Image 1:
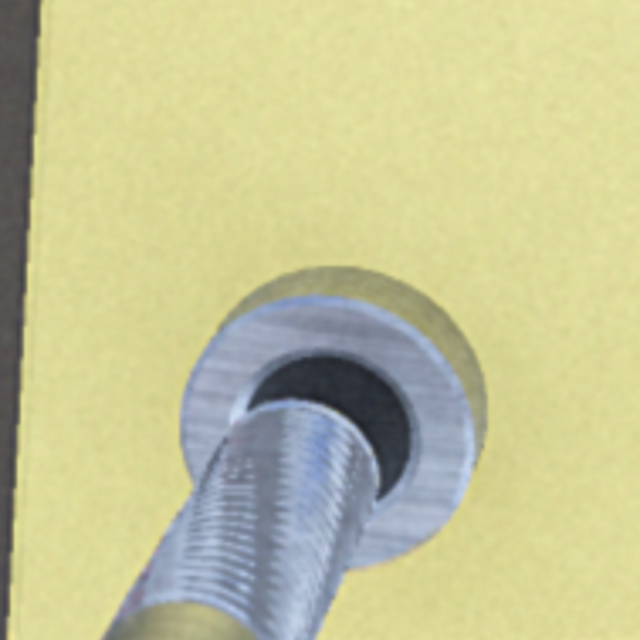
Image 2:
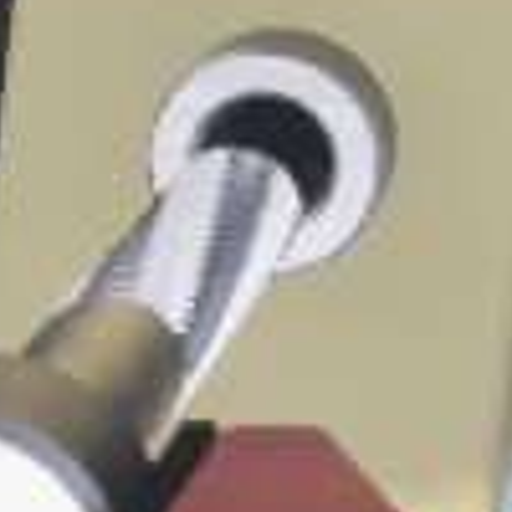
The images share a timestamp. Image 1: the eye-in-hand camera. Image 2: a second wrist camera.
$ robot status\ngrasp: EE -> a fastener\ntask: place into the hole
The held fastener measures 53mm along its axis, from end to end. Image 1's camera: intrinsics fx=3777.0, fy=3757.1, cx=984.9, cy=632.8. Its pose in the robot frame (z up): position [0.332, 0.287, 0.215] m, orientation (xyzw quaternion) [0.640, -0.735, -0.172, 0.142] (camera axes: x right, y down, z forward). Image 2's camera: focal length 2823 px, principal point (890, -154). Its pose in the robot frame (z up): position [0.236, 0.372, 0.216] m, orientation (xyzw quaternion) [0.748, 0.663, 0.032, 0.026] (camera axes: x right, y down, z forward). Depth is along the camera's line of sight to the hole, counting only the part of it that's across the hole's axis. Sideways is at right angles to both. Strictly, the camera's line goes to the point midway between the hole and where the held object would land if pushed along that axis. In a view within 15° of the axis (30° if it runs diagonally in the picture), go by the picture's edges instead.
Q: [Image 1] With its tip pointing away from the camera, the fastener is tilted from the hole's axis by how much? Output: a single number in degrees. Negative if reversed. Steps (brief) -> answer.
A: Tip at (298, 475)
10 mm back along its center line: (260, 546)
If it were straight, that would be at (260, 546)
The difference has a component of 0.0 px nearer to the camera
At about 20.54 px/mm, that's 0.0 / 20.54 = 0.0 mm
Its rear end leans asin(0.0 / 10) = 0° that way
So: 0
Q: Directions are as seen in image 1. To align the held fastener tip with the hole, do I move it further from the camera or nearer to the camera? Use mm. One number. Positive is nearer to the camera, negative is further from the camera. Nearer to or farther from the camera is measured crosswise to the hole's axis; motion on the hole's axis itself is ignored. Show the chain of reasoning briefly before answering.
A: Image 1: tip at (298, 475), hole at (325, 439)
Image 2: tip at (236, 208), hole at (263, 164)
Let g be the gap along the axis, d the offset away from image 1's camera, and s the offset to the right in image 1
s ≈ -0.3 mm
In image 1 it looks 2.1 mm out along the axis: 0.35 g + 0.94 d = 2.1
In image 2 it looks 3.0 mm out along the axis: 0.34 g - 0.93 d + 0.14 s = 3.0
Solving: g = 7.5 mm, d = -0.5 mm
So: -0.5
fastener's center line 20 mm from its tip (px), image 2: (148, 319)
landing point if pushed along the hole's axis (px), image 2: (263, 173)
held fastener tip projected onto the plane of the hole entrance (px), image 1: (324, 427)
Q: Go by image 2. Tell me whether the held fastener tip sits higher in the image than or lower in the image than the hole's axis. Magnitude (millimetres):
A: 0.6 mm lower
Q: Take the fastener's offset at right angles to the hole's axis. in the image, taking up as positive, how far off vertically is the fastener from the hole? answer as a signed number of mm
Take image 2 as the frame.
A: -0.6 mm
